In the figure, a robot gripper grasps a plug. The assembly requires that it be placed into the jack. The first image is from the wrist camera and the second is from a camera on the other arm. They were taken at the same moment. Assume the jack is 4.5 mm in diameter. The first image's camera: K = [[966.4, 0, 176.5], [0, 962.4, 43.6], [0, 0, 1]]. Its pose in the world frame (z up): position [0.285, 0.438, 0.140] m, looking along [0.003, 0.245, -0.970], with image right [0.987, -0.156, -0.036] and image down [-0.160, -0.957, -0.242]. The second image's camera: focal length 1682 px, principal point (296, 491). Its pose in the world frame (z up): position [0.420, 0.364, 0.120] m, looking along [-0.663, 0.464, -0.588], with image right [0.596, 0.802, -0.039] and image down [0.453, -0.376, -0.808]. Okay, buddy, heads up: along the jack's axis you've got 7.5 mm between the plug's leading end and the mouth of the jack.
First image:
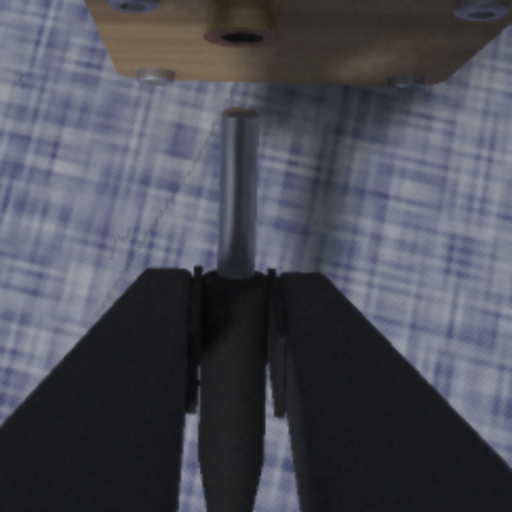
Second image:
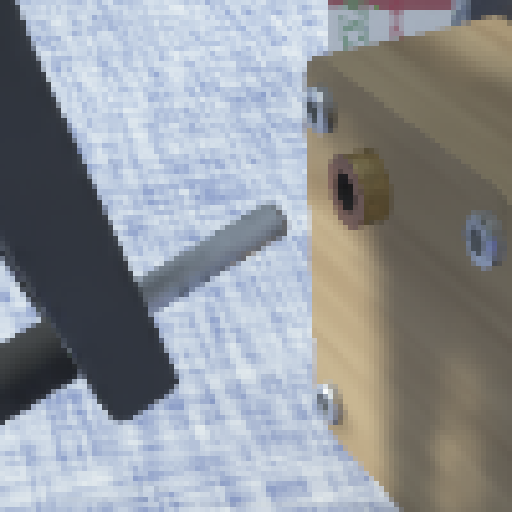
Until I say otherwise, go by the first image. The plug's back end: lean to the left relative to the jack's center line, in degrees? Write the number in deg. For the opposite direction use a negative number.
0

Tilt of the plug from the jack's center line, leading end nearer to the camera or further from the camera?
nearer

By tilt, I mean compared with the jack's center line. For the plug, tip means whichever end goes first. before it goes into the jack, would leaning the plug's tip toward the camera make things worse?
yes

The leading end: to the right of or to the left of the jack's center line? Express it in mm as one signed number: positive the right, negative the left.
-0.1

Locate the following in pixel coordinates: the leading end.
(240, 109)

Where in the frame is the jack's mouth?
(242, 37)

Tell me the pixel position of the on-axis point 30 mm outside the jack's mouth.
(236, 335)

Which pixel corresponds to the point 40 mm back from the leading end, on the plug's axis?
(230, 477)

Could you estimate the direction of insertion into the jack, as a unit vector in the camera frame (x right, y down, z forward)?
[0.03, -0.97, 0.24]

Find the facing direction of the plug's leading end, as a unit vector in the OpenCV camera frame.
[0.02, -1.00, -0.08]

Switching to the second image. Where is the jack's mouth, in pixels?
(345, 192)

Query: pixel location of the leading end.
(281, 215)

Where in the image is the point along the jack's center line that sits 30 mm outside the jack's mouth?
(75, 260)

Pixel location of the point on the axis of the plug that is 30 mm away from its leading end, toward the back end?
(32, 365)

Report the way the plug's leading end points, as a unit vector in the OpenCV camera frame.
[0.84, -0.53, 0.12]

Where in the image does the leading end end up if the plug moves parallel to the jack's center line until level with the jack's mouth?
(345, 198)

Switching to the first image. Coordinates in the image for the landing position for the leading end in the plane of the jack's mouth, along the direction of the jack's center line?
(241, 39)
